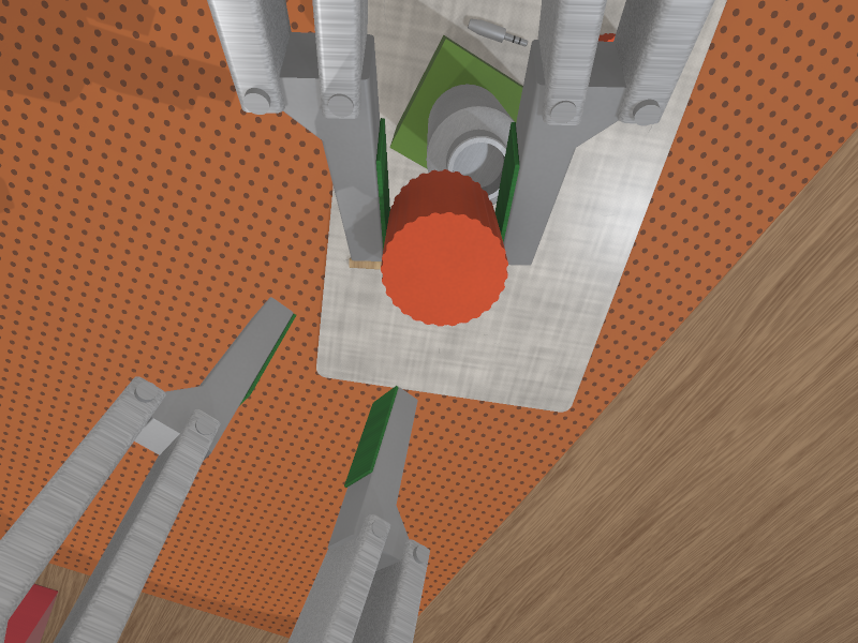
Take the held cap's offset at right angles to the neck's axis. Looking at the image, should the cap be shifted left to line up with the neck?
No
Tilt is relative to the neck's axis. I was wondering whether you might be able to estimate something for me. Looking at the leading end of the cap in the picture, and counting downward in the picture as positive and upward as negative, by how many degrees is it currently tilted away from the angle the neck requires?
-3°
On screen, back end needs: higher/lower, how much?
Higher, 3°
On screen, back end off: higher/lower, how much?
Lower, 3°
